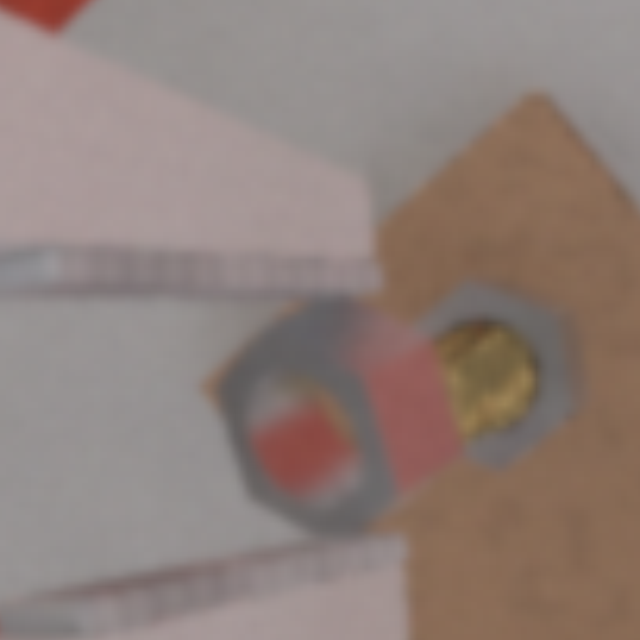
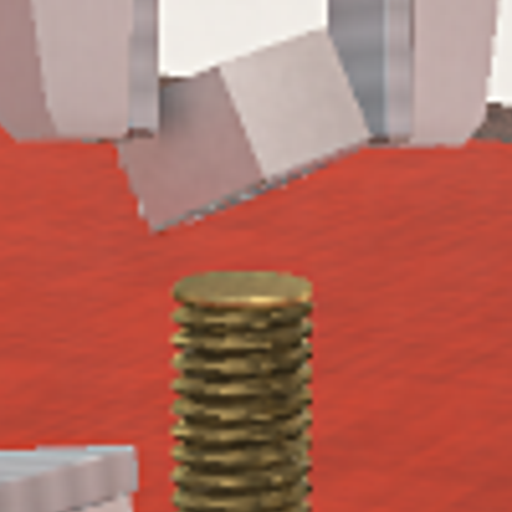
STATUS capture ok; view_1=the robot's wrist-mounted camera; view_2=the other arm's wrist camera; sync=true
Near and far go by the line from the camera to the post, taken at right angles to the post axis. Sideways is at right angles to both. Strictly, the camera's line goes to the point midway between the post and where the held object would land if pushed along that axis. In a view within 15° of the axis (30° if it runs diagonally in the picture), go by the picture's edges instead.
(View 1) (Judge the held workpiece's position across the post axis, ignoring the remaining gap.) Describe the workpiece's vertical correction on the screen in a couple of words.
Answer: Move it down
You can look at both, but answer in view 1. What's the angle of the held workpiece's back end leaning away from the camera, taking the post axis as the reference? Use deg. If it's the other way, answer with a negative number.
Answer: 25.3
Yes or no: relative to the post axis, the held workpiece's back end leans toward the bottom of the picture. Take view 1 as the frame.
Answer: yes
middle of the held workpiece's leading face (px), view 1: (372, 398)
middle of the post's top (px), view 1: (405, 409)
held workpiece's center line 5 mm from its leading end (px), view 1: (322, 429)
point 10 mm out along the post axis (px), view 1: (355, 430)
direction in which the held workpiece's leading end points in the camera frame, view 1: [0.52, -0.36, 0.78]
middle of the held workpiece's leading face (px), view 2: (260, 191)
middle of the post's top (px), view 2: (243, 284)
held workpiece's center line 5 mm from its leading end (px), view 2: (225, 107)
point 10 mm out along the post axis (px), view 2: (244, 103)
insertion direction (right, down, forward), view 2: [-0.02, 0.99, 0.15]
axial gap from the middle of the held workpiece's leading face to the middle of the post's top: 5.0 mm
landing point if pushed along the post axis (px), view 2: (259, 280)
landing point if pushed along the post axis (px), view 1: (396, 389)
